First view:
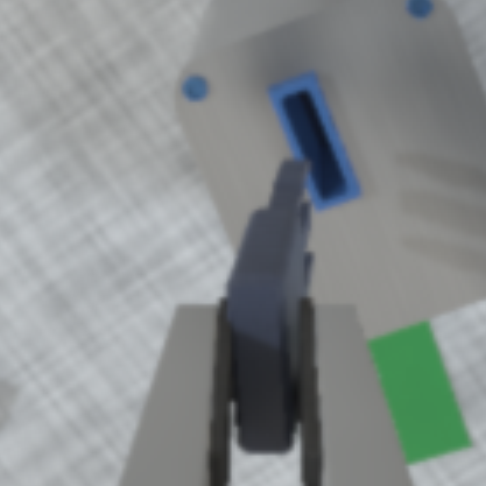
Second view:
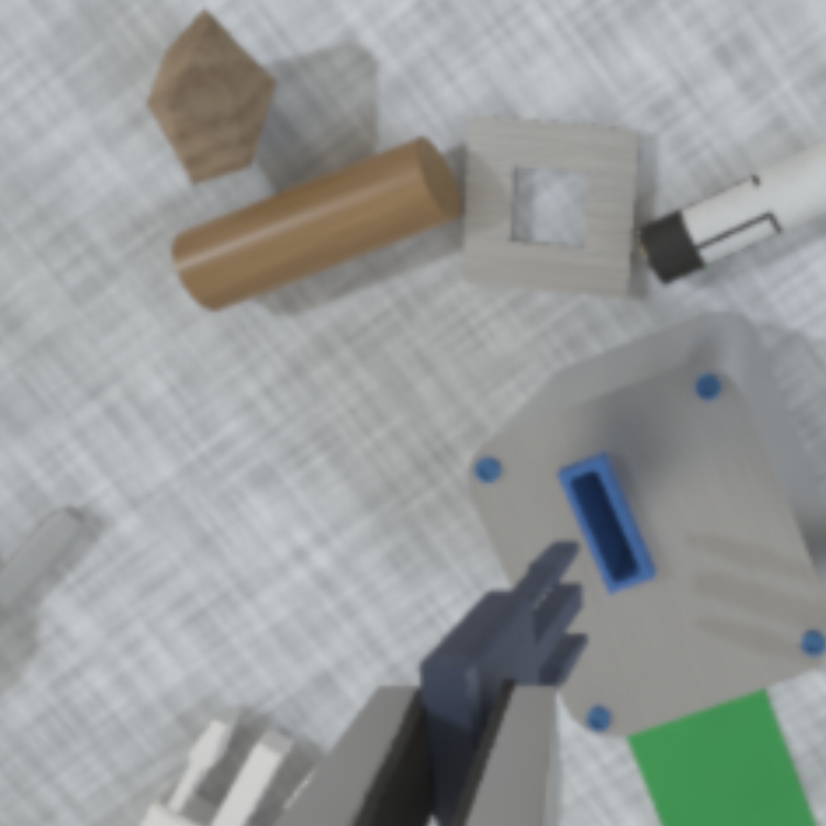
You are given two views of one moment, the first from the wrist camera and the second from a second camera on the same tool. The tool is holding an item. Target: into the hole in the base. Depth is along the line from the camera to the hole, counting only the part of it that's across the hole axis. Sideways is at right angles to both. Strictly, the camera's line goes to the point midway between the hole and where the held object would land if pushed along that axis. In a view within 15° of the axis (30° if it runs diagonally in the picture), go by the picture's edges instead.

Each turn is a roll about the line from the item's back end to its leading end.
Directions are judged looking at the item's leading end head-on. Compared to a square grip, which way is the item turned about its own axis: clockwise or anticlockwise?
Clockwise
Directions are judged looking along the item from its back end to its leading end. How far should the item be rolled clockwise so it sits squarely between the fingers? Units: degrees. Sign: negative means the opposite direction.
3.5
